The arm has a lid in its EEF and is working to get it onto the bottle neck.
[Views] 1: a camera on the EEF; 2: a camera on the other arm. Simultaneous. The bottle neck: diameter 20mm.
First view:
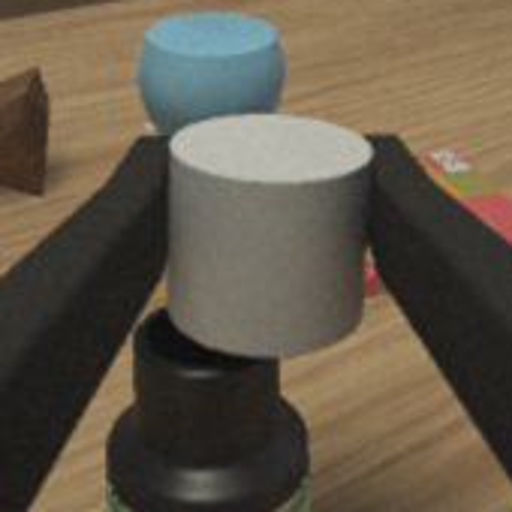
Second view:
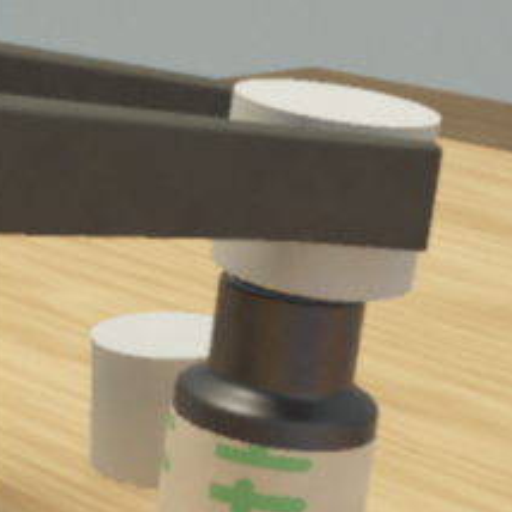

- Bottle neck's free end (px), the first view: [206, 331]
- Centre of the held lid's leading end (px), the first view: [265, 304]
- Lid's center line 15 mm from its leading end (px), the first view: [269, 198]
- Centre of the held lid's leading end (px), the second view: [310, 270]
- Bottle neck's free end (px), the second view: [293, 283]
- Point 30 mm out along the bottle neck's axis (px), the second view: [326, 62]
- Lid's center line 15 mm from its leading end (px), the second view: [328, 158]
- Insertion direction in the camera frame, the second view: [-0.13, 0.98, 0.14]
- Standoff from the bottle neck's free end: 3.8 mm
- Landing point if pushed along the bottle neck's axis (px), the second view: [306, 298]
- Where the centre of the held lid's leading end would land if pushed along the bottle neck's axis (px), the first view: [265, 330]

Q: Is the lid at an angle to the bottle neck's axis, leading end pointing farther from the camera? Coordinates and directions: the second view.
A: Yes

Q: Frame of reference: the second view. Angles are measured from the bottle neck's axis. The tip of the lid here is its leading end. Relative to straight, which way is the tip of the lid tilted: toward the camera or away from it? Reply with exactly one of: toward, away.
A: away

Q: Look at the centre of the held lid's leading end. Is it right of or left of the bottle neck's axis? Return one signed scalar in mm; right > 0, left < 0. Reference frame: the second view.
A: +2.0

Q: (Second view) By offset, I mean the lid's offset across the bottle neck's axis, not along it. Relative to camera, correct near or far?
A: Far

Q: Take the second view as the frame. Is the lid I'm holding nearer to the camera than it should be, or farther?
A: It's nearer than it should be.
